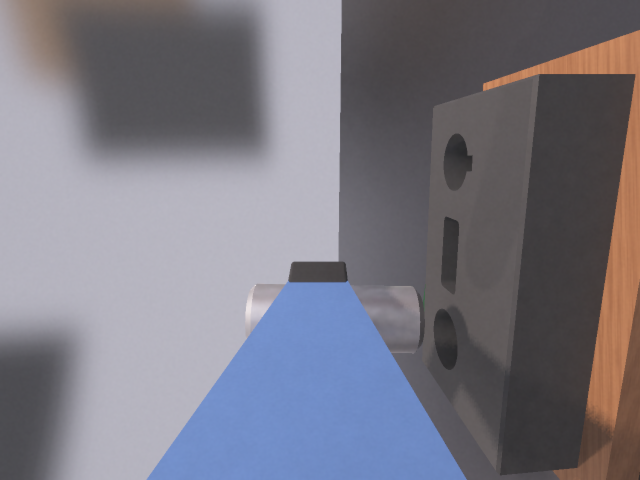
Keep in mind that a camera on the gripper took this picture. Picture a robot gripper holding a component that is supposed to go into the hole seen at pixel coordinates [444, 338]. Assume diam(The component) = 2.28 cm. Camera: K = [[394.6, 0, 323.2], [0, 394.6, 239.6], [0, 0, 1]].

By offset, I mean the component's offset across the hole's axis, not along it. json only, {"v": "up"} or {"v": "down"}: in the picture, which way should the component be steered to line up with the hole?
{"v": "down"}
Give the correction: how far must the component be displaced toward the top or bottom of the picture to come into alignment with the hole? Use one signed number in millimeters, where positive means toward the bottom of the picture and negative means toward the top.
+8 mm
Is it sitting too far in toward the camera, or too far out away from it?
Too far in toward the camera
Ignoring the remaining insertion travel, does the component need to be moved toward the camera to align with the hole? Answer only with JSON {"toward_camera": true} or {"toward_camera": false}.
{"toward_camera": false}
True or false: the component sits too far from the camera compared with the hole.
False
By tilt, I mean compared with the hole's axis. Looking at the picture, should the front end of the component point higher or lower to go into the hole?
higher
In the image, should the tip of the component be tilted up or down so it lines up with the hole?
up
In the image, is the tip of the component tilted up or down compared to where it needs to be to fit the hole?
down
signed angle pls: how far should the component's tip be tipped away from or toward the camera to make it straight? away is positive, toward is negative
+4.1°
